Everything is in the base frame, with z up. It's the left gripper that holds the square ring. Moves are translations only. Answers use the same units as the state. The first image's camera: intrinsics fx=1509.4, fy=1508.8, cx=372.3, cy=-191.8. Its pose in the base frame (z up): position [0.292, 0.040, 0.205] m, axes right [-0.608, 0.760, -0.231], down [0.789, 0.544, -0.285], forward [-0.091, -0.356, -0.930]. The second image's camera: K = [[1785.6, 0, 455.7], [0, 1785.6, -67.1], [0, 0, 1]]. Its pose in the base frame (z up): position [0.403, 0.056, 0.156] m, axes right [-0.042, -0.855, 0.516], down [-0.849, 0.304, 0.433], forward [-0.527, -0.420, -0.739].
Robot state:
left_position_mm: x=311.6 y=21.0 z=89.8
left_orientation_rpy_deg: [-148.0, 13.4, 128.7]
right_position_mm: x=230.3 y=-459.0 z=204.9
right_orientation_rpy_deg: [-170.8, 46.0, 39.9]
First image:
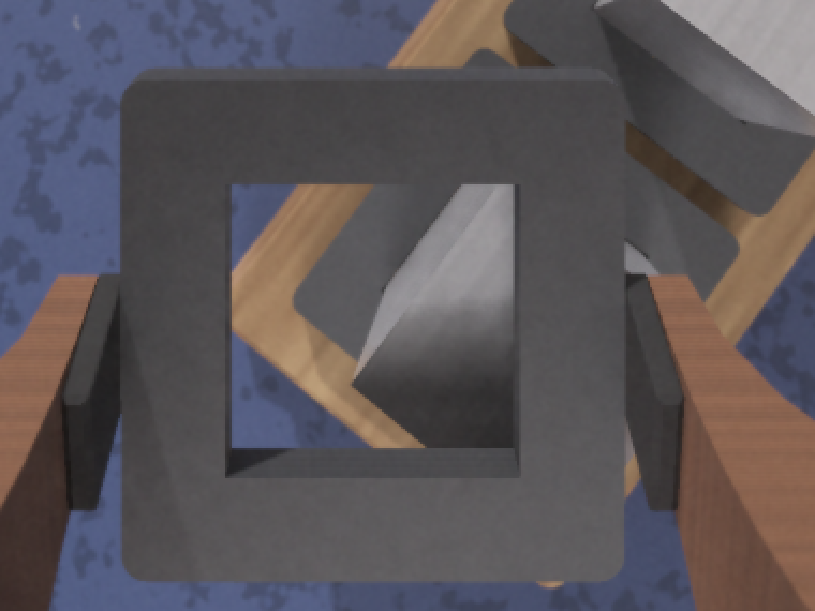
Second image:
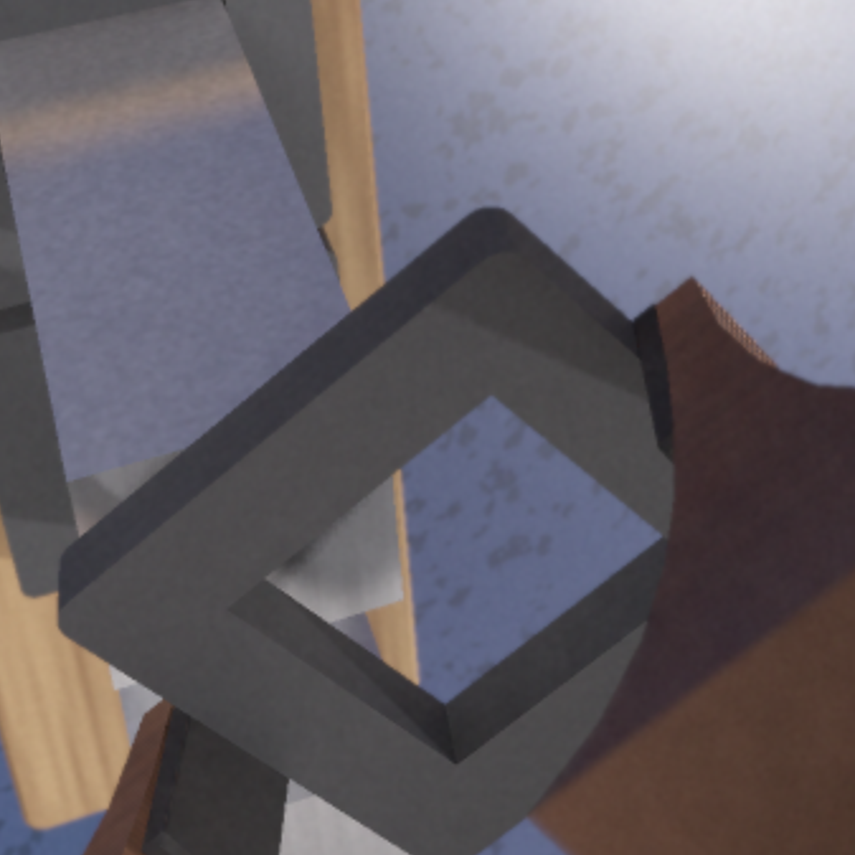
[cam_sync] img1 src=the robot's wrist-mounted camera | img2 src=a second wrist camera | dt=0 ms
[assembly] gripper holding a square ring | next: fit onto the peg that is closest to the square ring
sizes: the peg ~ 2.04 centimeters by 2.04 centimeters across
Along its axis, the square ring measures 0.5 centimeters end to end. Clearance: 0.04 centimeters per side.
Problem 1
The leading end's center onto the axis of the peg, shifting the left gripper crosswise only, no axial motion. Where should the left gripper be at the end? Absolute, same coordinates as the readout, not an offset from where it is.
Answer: x=308.2 y=33.4 z=87.1
